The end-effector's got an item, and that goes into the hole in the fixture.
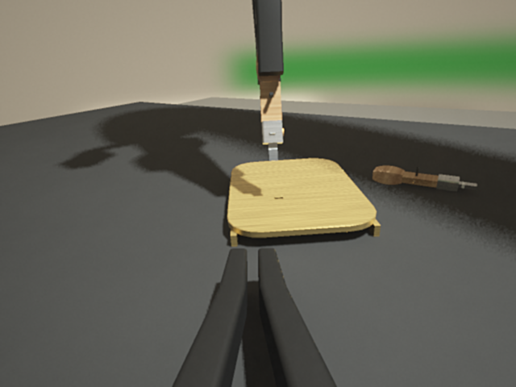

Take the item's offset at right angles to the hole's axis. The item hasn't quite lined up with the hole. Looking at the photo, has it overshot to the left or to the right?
It has overshot to the left.

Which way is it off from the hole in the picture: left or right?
Left

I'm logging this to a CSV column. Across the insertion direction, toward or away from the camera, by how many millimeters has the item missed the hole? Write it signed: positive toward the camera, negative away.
2.2

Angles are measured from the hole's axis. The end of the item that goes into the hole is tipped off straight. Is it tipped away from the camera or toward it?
toward
